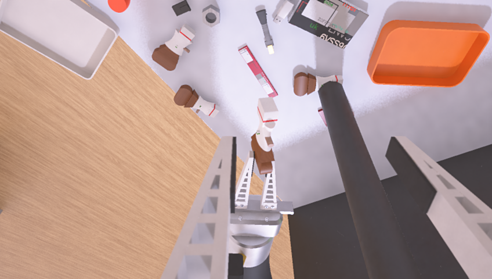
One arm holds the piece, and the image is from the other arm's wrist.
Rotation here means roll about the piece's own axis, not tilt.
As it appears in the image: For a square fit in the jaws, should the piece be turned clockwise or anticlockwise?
Clockwise
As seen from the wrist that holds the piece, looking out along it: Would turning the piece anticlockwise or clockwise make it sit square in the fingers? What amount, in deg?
Anticlockwise, 13°
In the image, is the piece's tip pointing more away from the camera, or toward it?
Toward
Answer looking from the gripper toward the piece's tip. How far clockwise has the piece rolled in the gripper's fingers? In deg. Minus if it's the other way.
13
